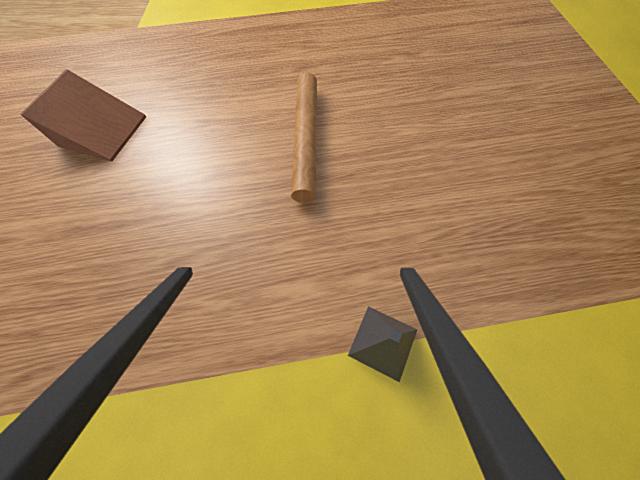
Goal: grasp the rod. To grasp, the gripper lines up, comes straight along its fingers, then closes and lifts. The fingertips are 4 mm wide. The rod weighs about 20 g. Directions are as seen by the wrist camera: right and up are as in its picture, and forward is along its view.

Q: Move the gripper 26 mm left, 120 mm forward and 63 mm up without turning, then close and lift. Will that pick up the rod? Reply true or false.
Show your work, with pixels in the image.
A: Open fingertips: (226, 174) and (324, 174)
Their height above the table: 10 mm
Way in: clear.
The fingers overlap it by 15 mm from their tips.
Width at the pads: 18 mm
Once gripped, the pads press on it about 15° from head-on.
Weight: about 20 g
Center of mass: (305, 132)
The pads can hold that.
Answer: true
